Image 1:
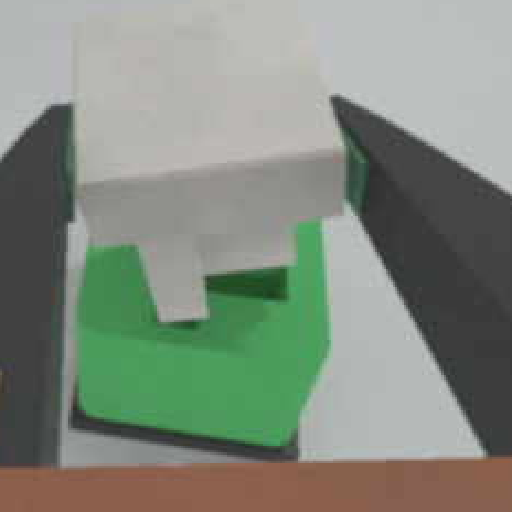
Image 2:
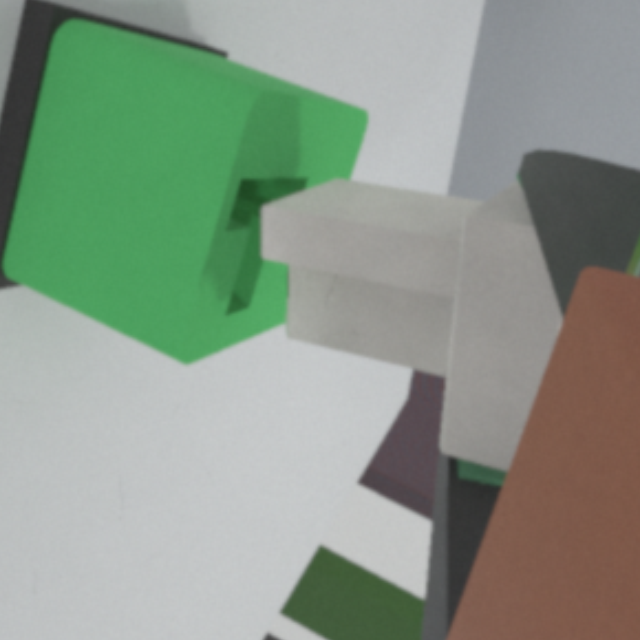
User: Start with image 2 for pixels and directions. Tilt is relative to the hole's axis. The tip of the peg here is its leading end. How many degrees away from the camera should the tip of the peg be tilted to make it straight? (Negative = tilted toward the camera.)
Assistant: -6°
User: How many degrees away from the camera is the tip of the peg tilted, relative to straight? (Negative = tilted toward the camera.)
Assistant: 6°
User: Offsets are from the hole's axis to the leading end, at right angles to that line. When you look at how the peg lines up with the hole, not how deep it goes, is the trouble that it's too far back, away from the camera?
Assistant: No
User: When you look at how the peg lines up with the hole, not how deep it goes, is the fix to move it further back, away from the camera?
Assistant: Yes
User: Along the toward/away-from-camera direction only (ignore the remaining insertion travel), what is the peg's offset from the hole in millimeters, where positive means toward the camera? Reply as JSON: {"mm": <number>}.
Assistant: {"mm": 3}
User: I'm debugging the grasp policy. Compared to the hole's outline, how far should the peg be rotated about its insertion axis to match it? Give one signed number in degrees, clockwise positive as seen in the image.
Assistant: 9°
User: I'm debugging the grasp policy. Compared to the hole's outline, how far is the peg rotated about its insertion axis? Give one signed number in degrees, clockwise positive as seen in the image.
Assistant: -9°
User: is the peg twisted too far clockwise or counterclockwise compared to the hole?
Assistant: counterclockwise
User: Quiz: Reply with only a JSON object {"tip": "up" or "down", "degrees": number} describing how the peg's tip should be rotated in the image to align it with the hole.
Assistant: {"tip": "up", "degrees": 11}
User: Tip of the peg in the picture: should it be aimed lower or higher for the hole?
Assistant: higher
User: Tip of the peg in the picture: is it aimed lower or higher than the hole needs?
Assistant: lower
